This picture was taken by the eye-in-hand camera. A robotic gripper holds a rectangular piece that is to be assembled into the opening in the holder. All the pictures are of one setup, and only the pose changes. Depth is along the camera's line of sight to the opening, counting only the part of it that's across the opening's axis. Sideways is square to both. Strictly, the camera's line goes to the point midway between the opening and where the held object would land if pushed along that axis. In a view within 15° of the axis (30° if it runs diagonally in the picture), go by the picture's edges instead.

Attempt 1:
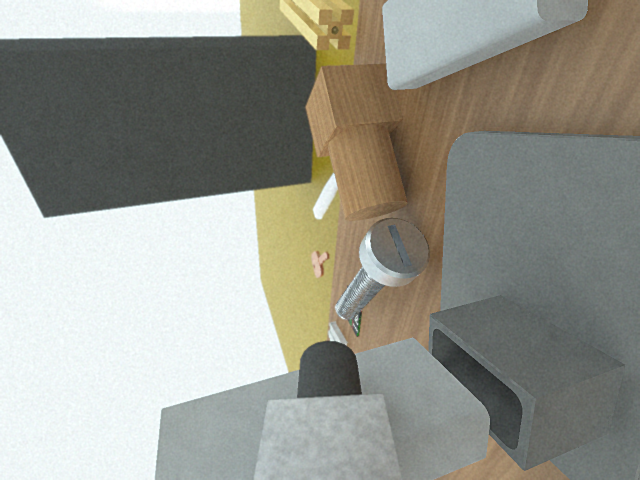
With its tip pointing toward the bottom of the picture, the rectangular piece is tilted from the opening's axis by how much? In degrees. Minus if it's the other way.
0
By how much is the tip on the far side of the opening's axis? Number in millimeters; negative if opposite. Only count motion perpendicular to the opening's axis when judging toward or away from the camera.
0.0
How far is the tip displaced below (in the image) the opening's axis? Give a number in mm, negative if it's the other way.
0.0
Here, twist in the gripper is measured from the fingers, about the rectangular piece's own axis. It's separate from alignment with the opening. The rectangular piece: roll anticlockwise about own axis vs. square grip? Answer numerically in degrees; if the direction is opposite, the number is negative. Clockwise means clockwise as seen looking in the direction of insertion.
0
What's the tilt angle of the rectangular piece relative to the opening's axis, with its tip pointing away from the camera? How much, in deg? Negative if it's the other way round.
0
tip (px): [443, 391]
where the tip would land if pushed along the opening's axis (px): [469, 382]

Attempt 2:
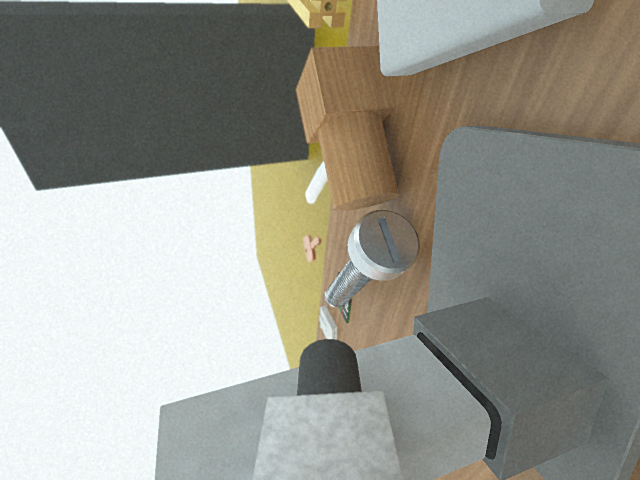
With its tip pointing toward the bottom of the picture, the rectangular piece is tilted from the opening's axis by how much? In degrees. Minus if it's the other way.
0
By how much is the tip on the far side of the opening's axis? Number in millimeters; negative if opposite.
-0.5
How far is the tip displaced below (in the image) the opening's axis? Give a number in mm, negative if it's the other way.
-0.3
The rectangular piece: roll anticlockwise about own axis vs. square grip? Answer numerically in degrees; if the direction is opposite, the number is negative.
-4
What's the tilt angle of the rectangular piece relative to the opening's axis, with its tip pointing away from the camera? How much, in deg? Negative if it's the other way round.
0
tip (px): [443, 390]
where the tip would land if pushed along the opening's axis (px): [451, 387]

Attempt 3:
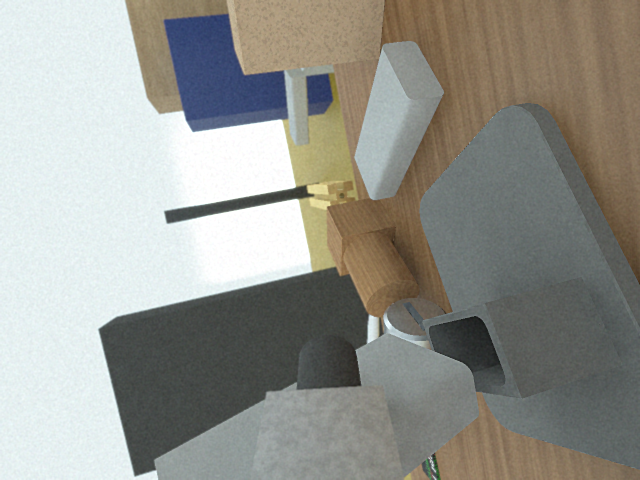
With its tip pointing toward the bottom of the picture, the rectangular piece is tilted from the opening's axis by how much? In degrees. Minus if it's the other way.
-12
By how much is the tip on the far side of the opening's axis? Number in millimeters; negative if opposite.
5.8
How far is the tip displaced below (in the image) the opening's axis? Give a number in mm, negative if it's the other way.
2.2
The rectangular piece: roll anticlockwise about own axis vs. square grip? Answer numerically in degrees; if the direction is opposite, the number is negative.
12
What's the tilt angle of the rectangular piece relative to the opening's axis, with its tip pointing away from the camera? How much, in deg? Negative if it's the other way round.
14
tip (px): [425, 370]
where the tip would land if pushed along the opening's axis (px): [455, 362]

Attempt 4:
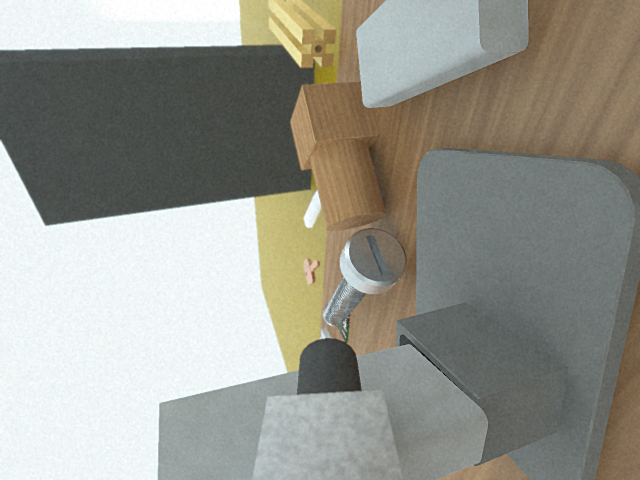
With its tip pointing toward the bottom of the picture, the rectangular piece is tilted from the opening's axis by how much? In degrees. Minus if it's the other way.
1
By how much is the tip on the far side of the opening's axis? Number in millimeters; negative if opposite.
-5.4
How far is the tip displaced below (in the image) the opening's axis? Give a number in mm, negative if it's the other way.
3.7
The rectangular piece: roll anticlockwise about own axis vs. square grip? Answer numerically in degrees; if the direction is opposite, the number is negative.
0
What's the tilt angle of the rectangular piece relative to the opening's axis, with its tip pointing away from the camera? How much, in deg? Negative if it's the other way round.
6
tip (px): [438, 396]
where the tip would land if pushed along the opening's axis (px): [443, 394]

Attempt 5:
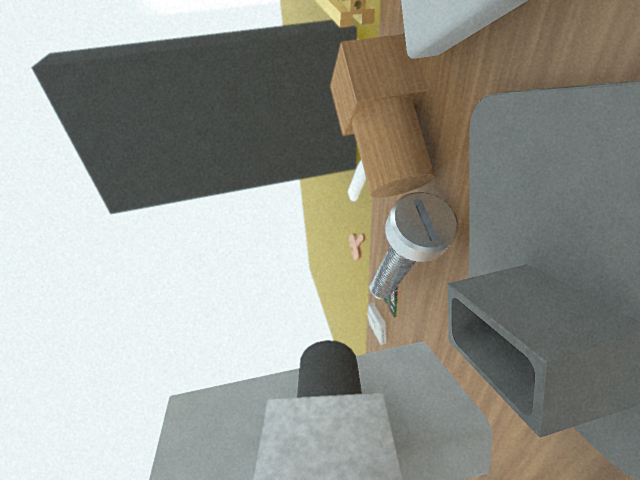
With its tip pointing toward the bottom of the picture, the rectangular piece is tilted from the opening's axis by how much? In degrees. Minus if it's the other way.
2
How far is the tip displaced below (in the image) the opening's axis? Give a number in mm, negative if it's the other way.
8.9
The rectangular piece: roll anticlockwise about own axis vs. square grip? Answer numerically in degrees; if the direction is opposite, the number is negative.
0
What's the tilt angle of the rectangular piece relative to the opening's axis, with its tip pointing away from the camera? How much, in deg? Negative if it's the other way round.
2
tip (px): [450, 399]
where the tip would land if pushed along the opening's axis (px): [497, 384]

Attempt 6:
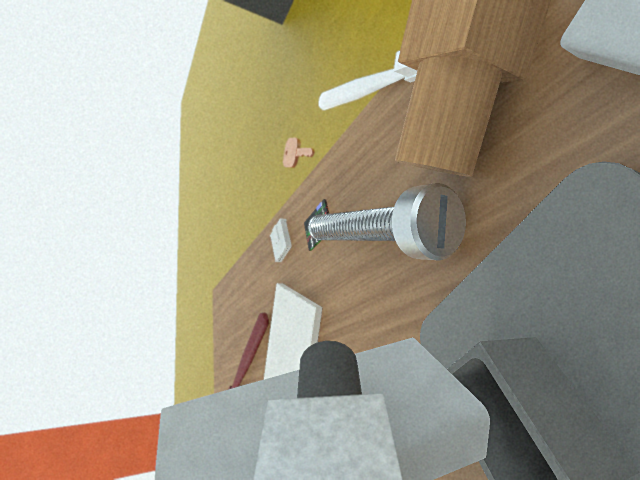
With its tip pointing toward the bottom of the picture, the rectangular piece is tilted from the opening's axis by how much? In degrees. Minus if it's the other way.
-6
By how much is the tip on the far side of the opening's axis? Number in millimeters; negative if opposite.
2.1
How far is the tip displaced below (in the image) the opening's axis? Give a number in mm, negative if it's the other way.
-11.0
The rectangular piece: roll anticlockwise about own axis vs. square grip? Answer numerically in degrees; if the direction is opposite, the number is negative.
0
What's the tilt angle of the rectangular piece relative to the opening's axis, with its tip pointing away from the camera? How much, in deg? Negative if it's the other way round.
-19
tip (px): [443, 391]
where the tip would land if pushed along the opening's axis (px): [472, 386]

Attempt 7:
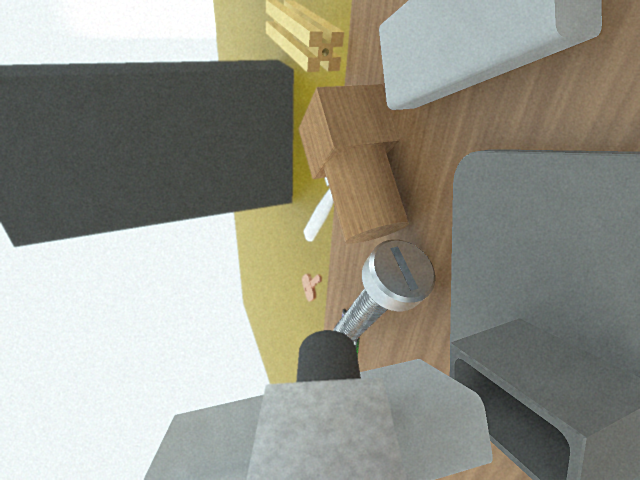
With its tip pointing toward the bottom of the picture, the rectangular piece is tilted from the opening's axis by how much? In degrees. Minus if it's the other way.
7
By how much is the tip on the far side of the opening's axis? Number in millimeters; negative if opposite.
2.7
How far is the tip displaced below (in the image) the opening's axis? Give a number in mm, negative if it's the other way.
-7.6
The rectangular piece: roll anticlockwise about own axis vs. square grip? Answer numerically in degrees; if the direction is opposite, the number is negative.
21
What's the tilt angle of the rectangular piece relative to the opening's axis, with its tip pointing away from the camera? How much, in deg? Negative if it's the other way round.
-6
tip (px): [448, 402]
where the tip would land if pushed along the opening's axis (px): [479, 390]

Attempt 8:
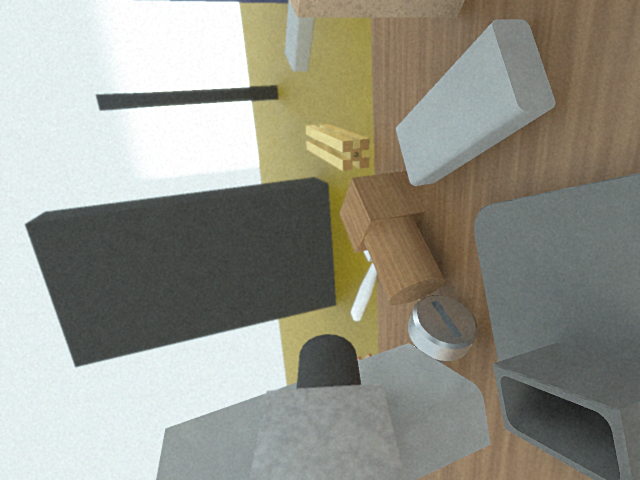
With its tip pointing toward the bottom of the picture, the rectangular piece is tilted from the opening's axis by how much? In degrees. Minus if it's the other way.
-3
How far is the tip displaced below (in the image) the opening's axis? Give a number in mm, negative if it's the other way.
-16.2
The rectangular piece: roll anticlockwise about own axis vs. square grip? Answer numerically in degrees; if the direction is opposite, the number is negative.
14
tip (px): [441, 387]
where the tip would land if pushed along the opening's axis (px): [522, 360]
